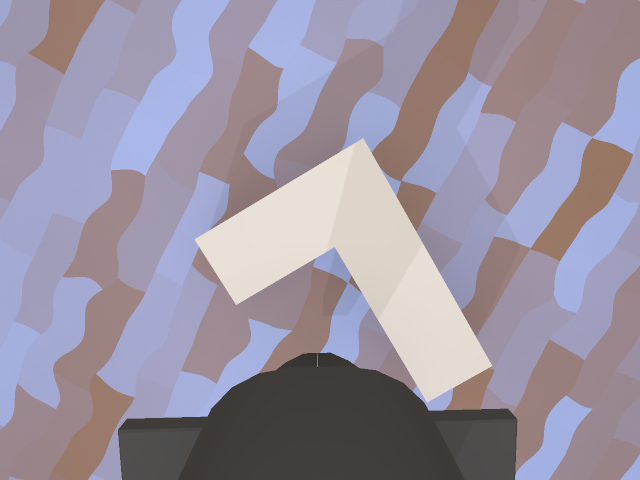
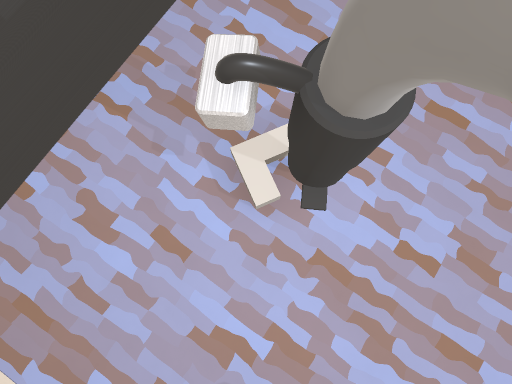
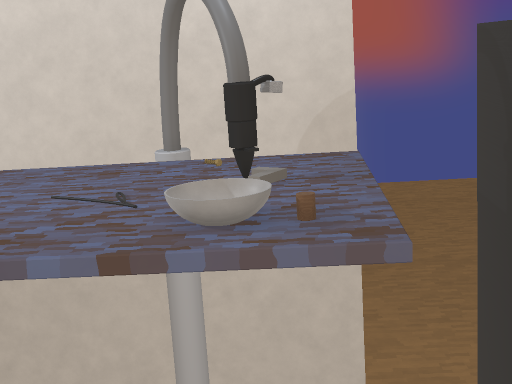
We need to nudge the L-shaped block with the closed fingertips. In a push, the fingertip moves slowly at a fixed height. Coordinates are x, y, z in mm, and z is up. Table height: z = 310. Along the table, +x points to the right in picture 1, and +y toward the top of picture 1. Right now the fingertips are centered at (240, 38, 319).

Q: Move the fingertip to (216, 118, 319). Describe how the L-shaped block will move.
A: It slides, and turns clockwise by about 45° (seen from above).

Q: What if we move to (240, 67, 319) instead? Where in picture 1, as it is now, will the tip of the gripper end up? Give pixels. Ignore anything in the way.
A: (317, 290)
